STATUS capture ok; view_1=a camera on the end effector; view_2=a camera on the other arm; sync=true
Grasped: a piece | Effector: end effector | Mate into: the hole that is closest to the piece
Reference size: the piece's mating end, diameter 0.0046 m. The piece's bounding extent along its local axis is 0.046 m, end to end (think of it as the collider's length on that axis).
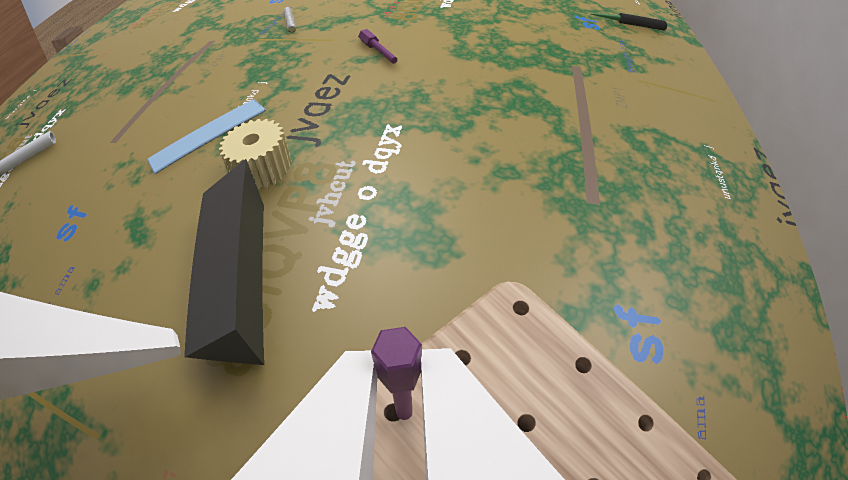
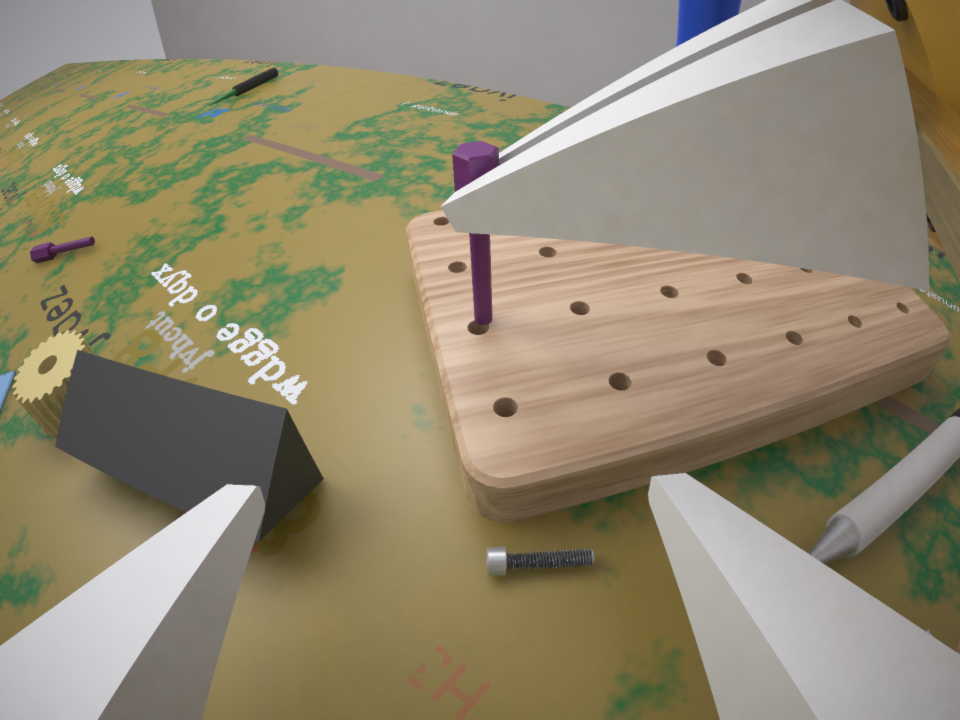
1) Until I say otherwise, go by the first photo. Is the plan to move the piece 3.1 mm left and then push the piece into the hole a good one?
Yes. It's already straight, so go ahead.
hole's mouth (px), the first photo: (393, 412)
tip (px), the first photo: (404, 412)
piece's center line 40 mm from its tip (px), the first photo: (397, 359)
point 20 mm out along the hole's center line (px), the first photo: (388, 391)
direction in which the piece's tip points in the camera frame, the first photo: [0.00, 0.62, 0.79]
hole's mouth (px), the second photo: (478, 327)
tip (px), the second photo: (483, 318)
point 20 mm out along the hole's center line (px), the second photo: (474, 262)
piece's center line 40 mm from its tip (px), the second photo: (476, 176)
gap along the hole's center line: 0.2 mm
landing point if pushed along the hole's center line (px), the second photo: (483, 319)
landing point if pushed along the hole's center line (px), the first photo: (404, 412)
